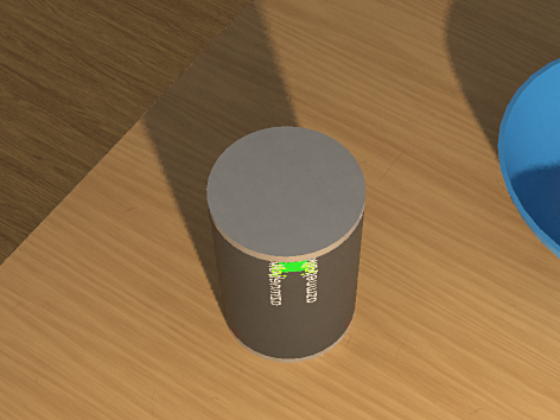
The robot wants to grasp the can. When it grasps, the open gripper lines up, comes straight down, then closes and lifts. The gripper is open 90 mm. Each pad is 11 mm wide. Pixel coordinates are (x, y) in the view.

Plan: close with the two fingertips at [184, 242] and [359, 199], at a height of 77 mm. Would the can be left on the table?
No
